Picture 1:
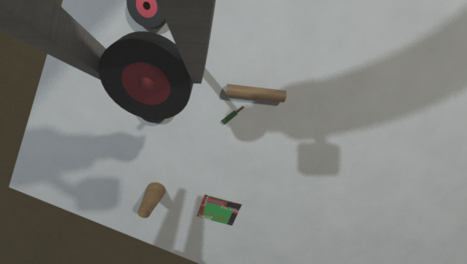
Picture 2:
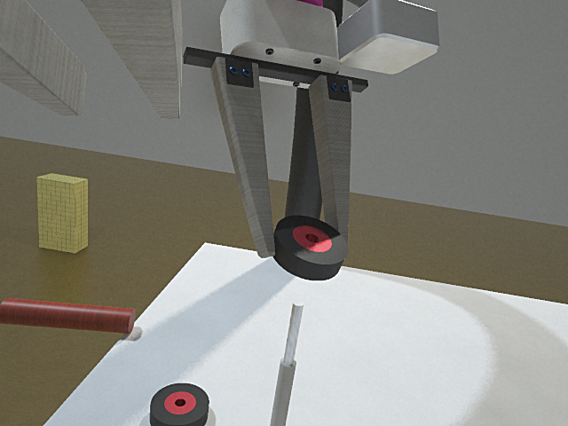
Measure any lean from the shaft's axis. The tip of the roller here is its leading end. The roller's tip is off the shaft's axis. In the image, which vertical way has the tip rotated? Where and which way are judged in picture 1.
Up
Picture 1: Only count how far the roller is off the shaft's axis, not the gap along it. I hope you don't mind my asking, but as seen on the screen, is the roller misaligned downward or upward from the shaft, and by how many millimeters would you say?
Upward, 1.3 mm
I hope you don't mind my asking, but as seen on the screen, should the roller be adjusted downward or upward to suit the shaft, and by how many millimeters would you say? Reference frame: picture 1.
Downward, 1.3 mm
